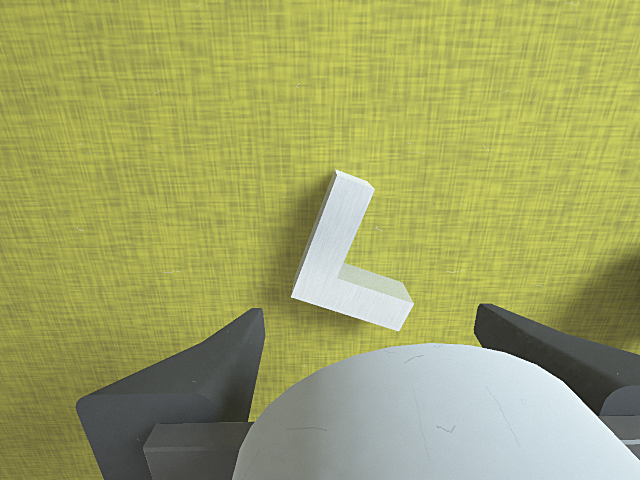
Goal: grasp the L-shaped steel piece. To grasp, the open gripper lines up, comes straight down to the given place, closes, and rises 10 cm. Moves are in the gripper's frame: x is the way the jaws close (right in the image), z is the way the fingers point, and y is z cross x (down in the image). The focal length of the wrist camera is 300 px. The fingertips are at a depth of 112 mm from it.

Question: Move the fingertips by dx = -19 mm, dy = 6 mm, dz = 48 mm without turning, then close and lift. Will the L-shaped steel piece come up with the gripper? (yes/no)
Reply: no
